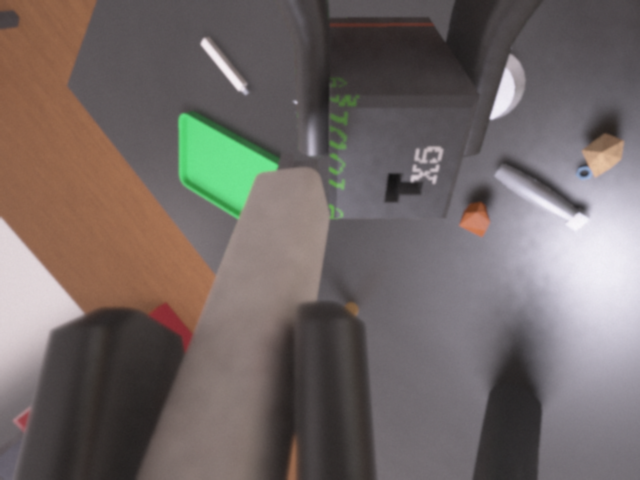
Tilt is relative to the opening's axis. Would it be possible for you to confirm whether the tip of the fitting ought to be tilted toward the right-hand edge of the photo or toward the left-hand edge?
It ought to be tilted toward the left-hand edge.

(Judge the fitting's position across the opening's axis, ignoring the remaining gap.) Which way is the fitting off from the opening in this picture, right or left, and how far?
Left, 14 mm

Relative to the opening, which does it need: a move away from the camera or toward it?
away

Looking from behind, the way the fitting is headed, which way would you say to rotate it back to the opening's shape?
Clockwise.

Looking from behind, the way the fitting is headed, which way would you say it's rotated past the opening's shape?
Counterclockwise.
